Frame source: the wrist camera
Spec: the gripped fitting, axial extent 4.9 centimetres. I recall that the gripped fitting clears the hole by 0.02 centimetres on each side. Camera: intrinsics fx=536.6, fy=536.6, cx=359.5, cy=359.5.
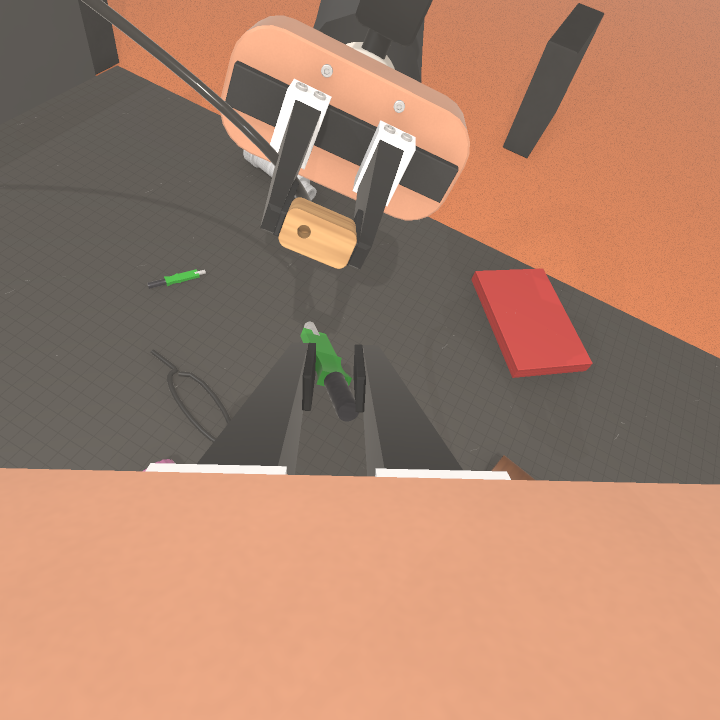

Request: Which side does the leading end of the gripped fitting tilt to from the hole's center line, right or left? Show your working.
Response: Leading end at (309, 326)
30 mm back along its center line: (330, 372)
If it were straight, that would be at (302, 373)
The difference has a component of 27.1 px right
At about 3.78 px/mm, that's 27.1 / 3.78 = 7.2 mm
Its rear end leans asin(7.2 / 30) = 14° that way, so its leading end points left
Answer: Left

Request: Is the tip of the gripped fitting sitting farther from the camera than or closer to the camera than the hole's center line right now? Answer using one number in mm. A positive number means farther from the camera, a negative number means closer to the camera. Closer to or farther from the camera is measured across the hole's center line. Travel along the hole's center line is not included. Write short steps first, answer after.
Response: Leading end at (309, 326), hole at (303, 231)
Gap along the axis ≈ 2.7 mm
Pushed straight in, it lands at (309, 323)
Its miss has a component of 88.0 px farther from the camera
Scale that way ≈ 3.11 px/mm
Offset = 88.0 / 3.11 = 28.3 mm
Answer: 28.3
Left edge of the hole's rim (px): (297, 230)
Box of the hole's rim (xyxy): [297, 225, 310, 238]
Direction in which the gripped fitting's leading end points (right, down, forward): [-0.27, -0.46, 0.85]
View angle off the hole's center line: 15°
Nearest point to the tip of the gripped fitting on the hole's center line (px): (303, 234)
